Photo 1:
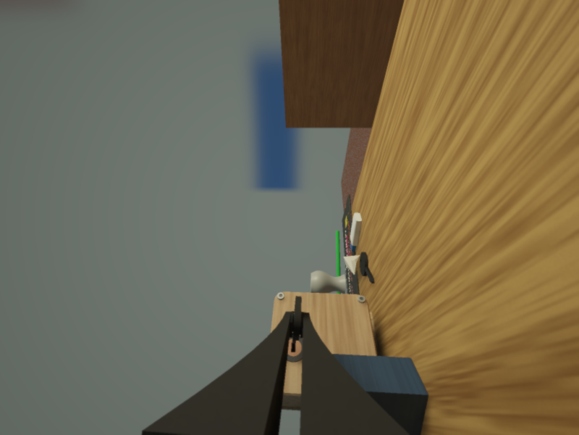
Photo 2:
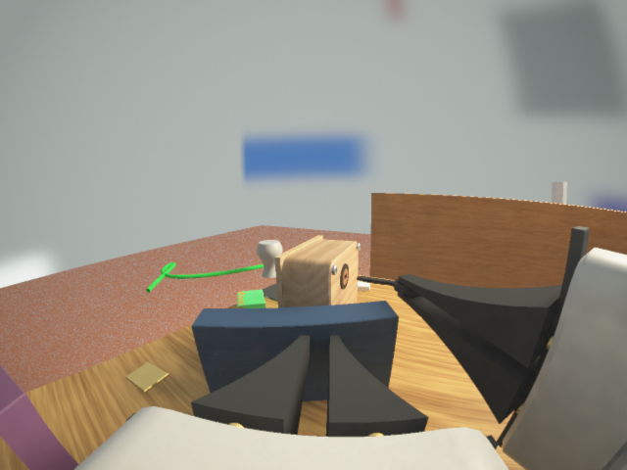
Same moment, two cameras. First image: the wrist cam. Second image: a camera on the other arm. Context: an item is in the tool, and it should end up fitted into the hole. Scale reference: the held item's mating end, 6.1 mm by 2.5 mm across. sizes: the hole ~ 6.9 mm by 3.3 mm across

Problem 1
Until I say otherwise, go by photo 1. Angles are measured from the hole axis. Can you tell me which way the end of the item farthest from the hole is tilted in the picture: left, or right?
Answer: Right
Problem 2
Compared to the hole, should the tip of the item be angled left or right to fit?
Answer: Right.
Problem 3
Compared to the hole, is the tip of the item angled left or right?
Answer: Left.
